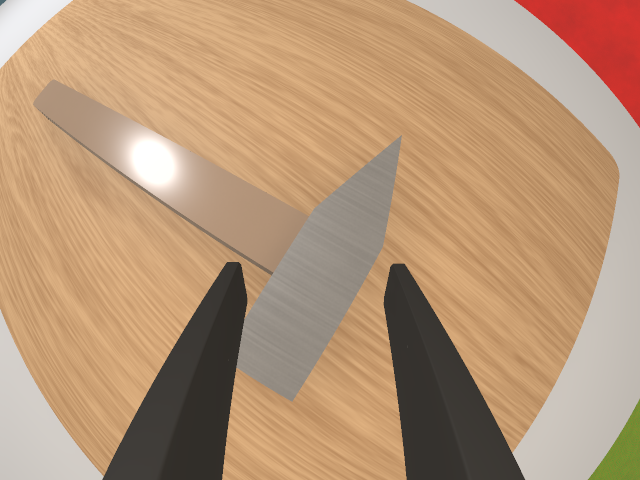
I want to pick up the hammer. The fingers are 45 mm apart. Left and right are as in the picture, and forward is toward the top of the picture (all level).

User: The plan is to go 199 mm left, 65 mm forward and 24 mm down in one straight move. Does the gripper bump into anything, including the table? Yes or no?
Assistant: No
